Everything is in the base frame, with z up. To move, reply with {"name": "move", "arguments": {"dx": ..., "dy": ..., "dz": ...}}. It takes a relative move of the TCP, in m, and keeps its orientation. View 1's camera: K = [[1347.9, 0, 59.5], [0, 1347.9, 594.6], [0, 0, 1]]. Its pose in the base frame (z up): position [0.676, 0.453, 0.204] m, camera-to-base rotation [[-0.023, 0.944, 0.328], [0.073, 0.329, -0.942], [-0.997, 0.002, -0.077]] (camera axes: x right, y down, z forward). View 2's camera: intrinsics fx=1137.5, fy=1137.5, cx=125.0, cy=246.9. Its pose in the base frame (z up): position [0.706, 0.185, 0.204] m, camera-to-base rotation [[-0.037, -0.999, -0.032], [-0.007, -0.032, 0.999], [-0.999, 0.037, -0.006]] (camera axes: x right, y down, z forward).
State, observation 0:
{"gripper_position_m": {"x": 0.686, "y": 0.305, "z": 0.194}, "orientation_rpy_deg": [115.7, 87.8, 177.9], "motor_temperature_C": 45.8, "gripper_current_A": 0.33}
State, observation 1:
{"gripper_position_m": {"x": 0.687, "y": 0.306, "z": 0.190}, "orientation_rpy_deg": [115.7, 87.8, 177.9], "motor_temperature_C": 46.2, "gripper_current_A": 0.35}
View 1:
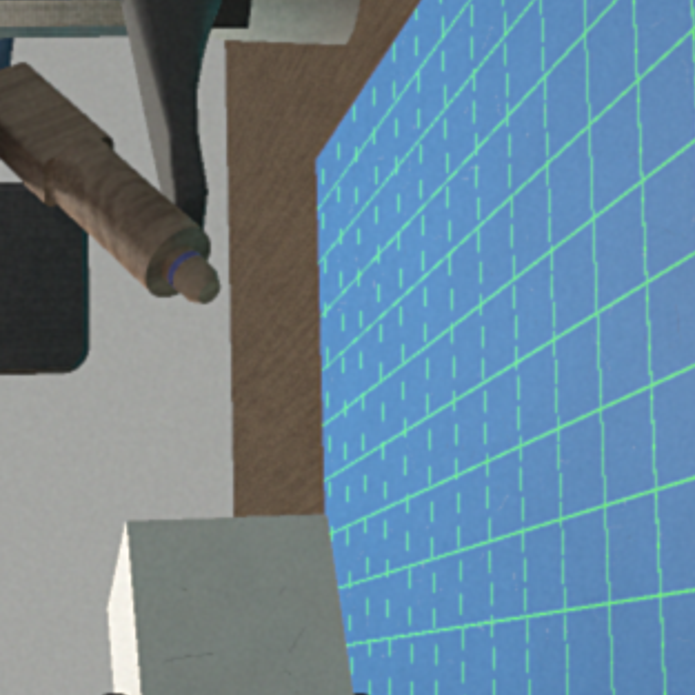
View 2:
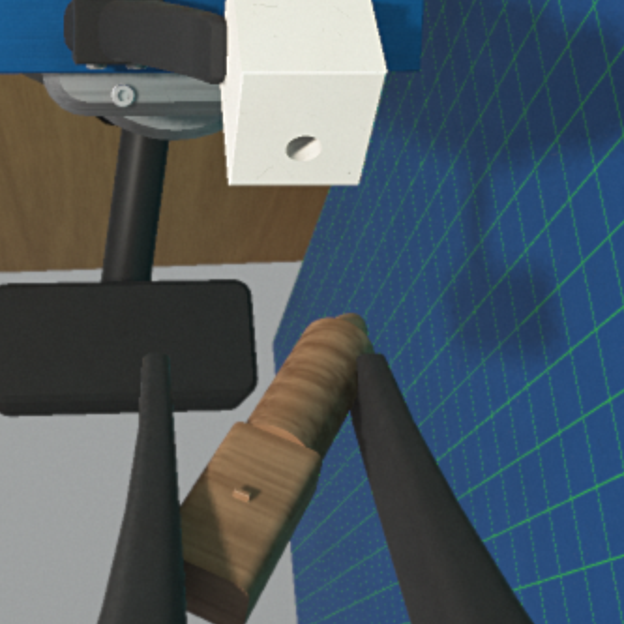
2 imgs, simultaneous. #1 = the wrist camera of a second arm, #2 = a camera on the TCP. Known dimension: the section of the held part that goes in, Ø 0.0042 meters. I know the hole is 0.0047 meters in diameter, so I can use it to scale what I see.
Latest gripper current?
0.35 A
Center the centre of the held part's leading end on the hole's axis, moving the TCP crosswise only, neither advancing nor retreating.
{"name": "move", "arguments": {"dx": -0.001, "dy": 0.001, "dz": 0.002}}
